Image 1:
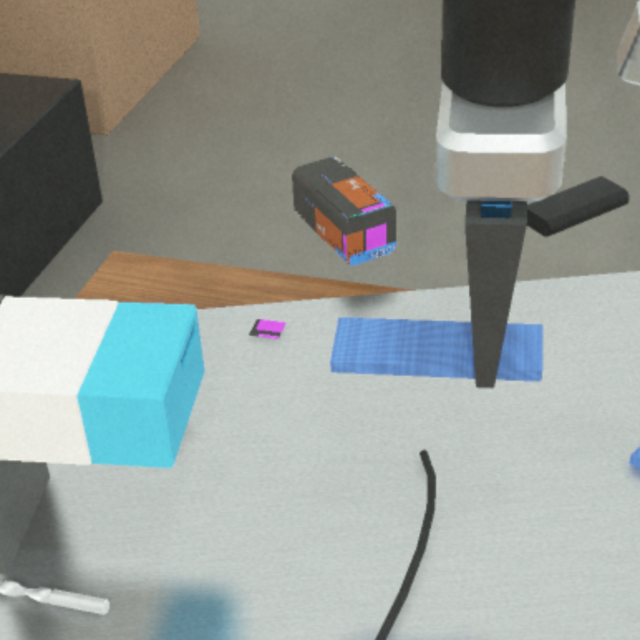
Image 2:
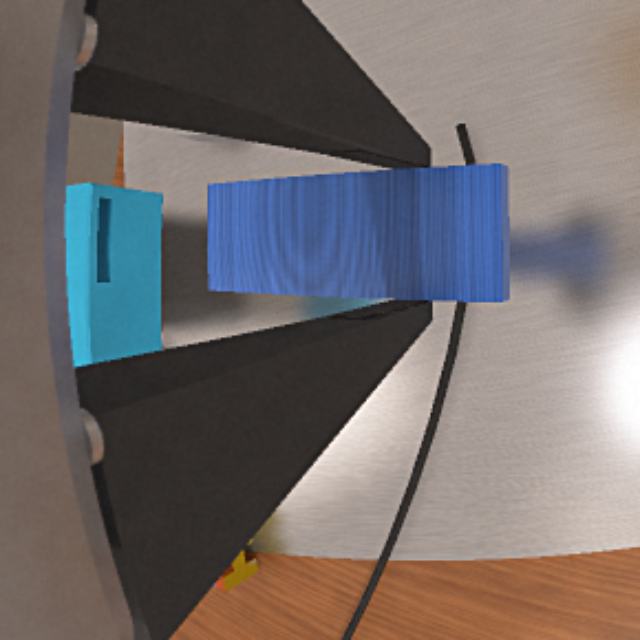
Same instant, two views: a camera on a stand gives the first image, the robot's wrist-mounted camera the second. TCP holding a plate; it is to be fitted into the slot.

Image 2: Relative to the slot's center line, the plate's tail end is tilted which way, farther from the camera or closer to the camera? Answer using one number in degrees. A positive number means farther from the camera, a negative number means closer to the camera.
0
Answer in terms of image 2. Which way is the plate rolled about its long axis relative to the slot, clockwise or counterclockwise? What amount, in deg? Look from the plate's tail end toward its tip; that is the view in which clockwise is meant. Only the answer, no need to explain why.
counterclockwise, 4°
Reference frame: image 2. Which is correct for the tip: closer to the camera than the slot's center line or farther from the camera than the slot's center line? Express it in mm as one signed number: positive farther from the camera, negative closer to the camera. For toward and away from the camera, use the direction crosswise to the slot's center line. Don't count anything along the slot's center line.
-4
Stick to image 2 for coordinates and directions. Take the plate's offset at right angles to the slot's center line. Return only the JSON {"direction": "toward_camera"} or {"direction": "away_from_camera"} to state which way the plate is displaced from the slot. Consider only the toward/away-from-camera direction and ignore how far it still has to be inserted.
{"direction": "toward_camera"}
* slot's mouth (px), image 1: (189, 345)
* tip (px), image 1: (334, 344)
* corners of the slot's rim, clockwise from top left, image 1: (195, 319), (197, 331), (182, 372), (180, 360)
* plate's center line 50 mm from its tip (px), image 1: (438, 348)
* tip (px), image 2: (213, 237)
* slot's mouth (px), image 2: (104, 240)
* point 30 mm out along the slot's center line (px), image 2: (145, 239)
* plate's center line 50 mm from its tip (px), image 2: (339, 235)
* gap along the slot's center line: 73 mm
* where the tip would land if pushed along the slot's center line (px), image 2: (96, 239)
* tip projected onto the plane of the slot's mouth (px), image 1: (188, 338)
